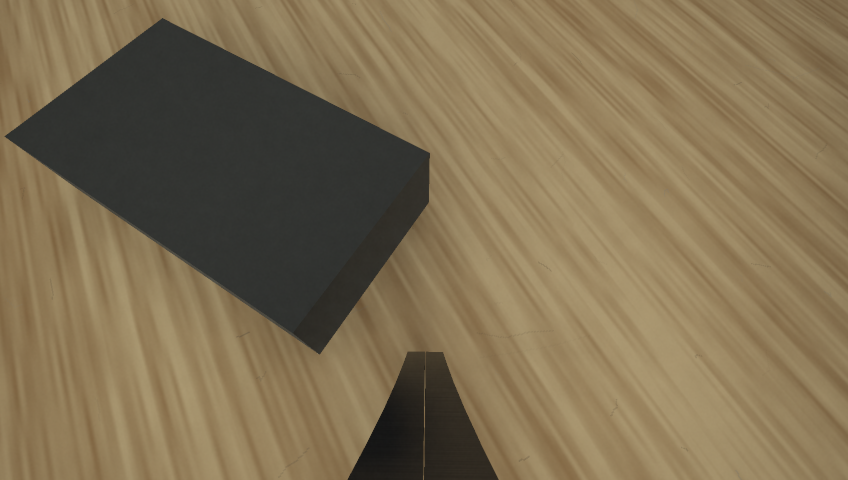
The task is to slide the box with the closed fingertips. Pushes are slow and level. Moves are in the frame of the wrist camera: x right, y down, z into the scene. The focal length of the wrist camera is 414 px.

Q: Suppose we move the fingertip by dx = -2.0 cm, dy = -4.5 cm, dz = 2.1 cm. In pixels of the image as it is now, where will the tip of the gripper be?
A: [362, 209]

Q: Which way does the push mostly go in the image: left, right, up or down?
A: up

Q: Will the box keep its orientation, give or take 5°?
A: No
